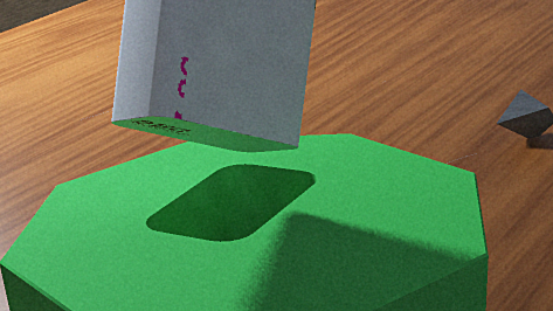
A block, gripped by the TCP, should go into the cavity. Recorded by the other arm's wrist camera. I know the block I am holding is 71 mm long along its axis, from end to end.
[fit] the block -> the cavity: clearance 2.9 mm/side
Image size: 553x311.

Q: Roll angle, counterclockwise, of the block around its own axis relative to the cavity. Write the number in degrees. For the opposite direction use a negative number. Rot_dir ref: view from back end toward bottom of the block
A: -24
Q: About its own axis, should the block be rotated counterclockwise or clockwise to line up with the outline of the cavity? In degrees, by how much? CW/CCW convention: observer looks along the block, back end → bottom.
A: Counterclockwise, 24 degrees
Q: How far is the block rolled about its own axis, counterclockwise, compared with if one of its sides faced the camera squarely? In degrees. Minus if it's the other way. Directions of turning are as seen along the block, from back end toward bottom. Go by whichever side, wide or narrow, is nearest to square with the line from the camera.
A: 33
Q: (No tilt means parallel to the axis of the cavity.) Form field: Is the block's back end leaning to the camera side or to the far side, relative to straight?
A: The back end leans 28° to the far side.
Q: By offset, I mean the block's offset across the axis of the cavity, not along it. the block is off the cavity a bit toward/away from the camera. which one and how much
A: toward, 12 mm
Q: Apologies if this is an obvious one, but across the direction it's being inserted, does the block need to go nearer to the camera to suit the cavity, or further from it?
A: further
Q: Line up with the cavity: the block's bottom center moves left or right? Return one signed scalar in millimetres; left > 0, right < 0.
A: -6
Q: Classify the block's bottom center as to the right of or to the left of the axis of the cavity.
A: Left
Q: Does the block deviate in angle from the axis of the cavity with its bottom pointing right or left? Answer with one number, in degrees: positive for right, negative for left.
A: -12
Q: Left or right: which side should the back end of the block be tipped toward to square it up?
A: Left
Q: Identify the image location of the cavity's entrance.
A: [233, 199]
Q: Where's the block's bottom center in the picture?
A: [205, 135]
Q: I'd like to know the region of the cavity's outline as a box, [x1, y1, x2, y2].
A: [134, 161, 326, 245]
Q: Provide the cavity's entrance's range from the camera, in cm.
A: 31.4 cm
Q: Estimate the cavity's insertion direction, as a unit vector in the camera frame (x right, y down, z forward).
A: [0.10, 0.86, 0.50]
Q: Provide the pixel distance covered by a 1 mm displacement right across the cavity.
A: 3.3
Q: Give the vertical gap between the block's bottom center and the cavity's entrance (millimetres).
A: 25 mm
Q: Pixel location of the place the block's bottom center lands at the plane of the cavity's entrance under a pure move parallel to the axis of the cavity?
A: [213, 217]
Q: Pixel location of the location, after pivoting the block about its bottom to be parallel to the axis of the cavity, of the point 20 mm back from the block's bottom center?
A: [198, 65]
